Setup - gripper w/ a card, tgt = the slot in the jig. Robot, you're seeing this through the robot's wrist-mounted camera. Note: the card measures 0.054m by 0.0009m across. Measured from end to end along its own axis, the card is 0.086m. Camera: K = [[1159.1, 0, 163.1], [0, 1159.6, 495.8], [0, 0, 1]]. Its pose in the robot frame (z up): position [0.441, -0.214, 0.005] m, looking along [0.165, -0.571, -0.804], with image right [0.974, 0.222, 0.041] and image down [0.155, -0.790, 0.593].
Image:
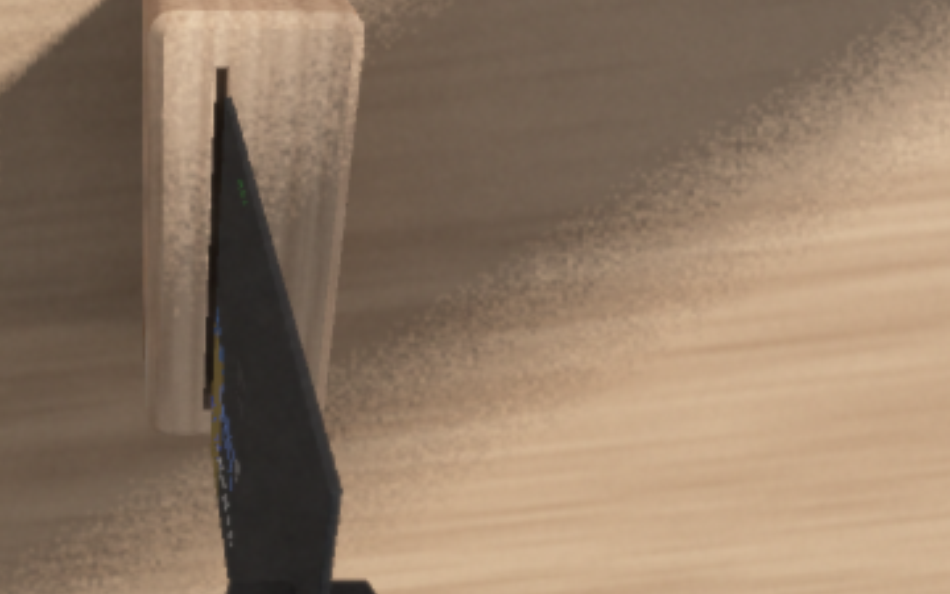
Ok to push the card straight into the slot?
Yes. It's lined up and straight, so push it straight in.
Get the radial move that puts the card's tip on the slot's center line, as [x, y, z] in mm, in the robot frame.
[0.0, 0.0, 0.0]
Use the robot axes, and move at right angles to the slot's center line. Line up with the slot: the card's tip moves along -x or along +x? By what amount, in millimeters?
0.0 mm
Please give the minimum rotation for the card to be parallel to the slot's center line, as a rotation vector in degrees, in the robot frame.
[0, 0, 0]
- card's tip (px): (220, 288)
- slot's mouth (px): (214, 256)
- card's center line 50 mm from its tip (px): (257, 497)
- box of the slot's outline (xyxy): [203, 74, 227, 408]
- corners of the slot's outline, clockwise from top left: (215, 74), (227, 74), (213, 408), (203, 408)
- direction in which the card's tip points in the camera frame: [-0.04, -0.59, 0.80]
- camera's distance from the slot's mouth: 17.7 cm
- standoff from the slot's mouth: 10.6 mm
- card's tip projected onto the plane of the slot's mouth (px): (214, 256)
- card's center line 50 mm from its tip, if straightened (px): (257, 497)
